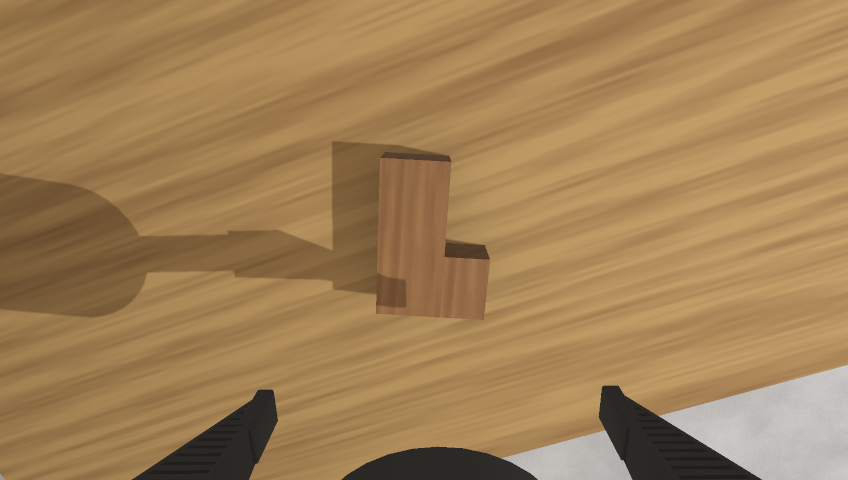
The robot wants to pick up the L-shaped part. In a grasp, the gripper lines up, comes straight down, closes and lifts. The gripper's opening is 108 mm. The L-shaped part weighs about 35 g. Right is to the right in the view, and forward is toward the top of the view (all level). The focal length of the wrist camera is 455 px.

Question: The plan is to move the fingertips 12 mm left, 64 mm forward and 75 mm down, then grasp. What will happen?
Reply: It's held firmly, and lifts cleanly.
